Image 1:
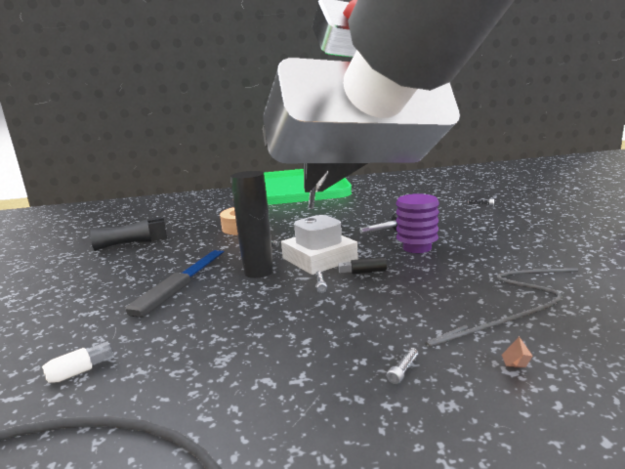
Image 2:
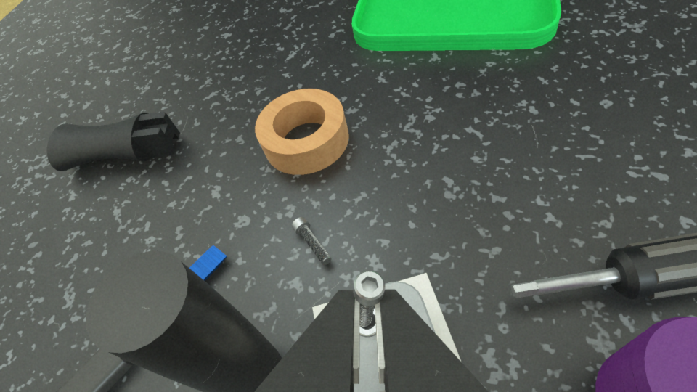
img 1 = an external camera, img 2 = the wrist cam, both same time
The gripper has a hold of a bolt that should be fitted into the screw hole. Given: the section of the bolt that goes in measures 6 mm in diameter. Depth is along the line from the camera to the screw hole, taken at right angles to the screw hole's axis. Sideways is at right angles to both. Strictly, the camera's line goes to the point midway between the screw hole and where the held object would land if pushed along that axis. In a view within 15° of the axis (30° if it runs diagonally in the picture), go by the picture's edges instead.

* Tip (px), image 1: [310, 208]
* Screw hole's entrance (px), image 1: [310, 219]
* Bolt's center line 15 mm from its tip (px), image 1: [312, 193]
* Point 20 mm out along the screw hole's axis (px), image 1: [308, 200]
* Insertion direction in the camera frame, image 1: [0.07, 0.94, 0.33]
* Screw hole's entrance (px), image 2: [367, 320]
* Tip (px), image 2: [363, 318]
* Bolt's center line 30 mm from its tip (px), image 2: [369, 286]
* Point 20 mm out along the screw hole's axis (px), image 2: [359, 301]
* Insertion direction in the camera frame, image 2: [0.17, 0.56, 0.81]
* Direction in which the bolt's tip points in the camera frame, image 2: [-0.03, 0.56, 0.82]
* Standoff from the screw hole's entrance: 12 mm
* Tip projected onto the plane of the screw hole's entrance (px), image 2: [367, 329]
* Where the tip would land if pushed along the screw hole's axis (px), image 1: [311, 220]

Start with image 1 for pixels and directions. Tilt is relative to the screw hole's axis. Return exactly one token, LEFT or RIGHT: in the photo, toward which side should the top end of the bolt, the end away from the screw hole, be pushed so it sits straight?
LEFT

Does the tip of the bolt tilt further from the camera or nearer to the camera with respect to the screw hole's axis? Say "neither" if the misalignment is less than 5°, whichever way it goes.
neither

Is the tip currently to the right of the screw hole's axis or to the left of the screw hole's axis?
Right

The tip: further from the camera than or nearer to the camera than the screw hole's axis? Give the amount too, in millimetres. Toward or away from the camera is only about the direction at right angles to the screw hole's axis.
Nearer, 3 mm

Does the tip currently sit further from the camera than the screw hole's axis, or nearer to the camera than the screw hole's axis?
Nearer

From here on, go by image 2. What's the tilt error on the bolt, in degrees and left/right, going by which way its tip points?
10° left

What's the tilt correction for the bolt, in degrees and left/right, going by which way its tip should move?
10° right
